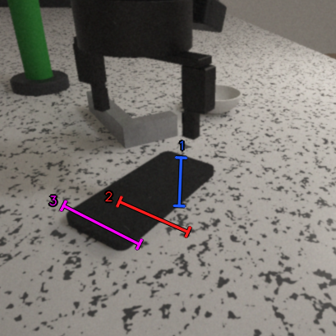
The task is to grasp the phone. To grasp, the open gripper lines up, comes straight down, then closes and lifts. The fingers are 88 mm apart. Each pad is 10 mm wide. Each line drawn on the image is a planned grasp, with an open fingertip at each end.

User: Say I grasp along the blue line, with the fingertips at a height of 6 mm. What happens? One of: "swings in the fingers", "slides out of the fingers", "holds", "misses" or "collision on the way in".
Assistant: collision on the way in
